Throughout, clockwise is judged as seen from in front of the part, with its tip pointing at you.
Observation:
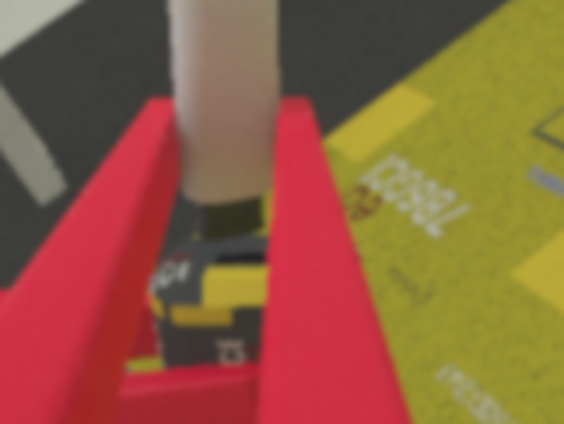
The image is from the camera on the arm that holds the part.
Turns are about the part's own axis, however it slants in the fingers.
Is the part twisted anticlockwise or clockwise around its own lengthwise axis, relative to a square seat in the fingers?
clockwise
